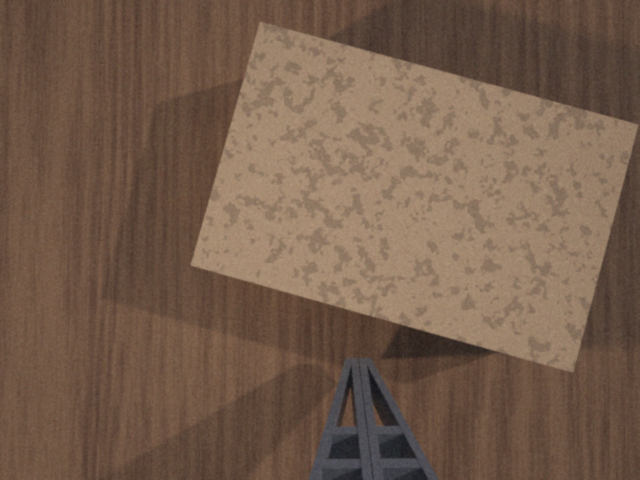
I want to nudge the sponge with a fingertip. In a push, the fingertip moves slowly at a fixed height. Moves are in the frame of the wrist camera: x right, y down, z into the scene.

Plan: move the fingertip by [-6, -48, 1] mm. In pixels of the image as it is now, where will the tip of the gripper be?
[337, 207]

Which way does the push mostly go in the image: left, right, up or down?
up

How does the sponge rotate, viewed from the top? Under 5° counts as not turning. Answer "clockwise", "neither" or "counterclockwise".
clockwise
